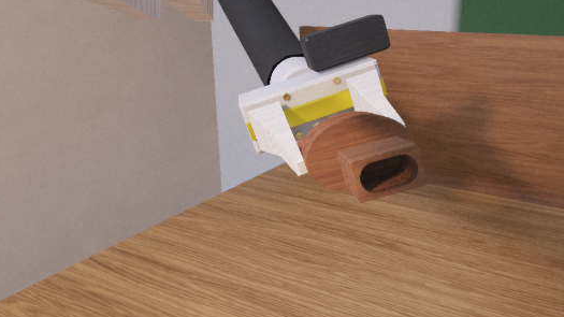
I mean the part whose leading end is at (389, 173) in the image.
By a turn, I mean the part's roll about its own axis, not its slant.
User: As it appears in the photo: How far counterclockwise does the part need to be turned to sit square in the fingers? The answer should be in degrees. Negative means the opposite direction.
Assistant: 5

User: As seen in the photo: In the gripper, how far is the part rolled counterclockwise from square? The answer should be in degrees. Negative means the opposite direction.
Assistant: -5

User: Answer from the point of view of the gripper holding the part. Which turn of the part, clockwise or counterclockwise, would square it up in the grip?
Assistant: clockwise
